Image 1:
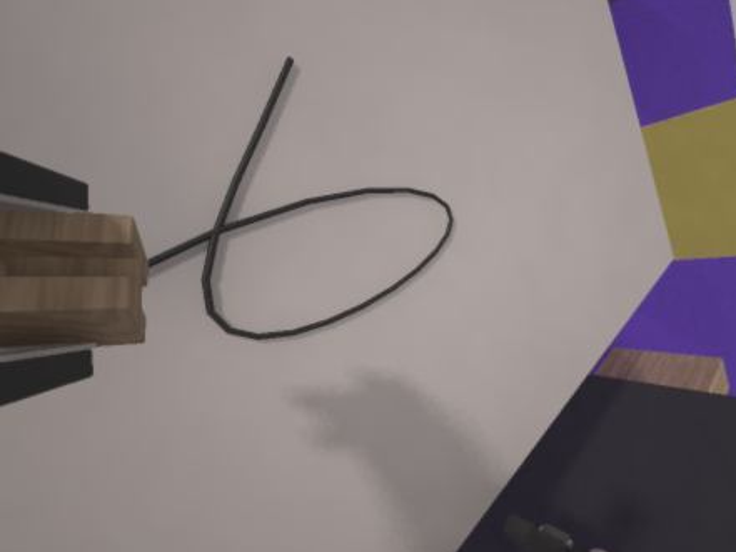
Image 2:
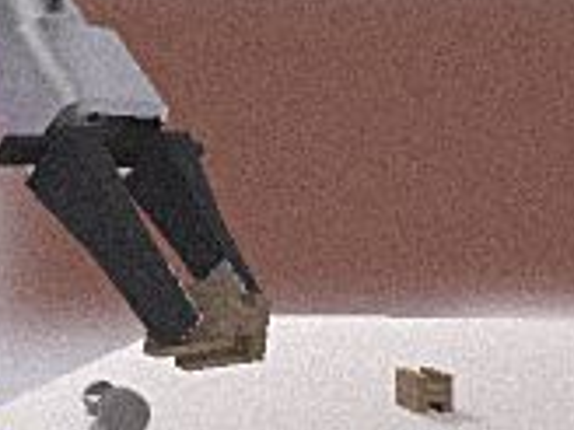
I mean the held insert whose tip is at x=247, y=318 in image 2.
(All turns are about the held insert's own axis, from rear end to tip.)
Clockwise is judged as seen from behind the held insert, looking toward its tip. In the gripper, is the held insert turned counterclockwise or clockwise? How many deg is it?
counterclockwise, 24.4°
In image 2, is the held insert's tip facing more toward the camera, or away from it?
toward
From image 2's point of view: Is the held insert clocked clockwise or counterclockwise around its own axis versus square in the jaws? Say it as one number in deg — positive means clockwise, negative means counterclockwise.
24.4
